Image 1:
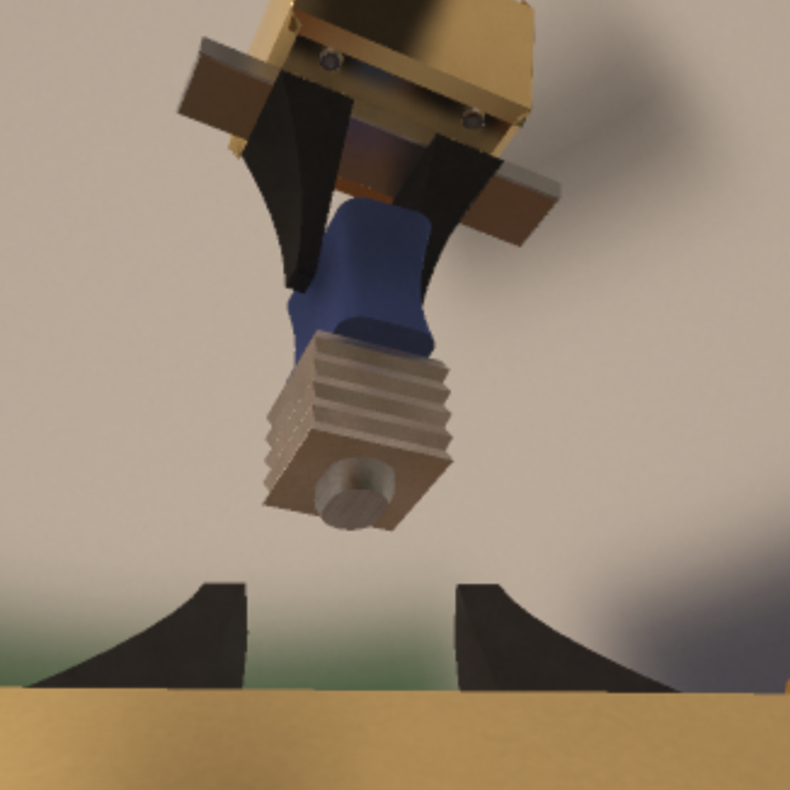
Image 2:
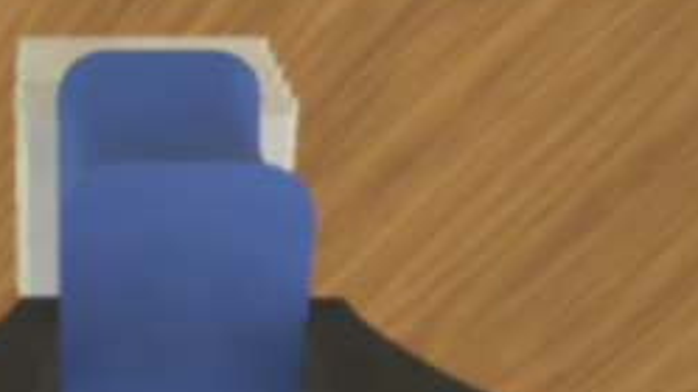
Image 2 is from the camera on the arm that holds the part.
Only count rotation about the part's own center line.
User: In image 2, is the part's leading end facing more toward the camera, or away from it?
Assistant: away

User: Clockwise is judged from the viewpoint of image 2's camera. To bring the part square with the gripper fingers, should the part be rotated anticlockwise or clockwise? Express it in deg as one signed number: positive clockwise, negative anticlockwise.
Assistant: -1.8

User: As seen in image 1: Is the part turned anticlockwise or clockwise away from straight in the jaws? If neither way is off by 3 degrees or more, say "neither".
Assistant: neither
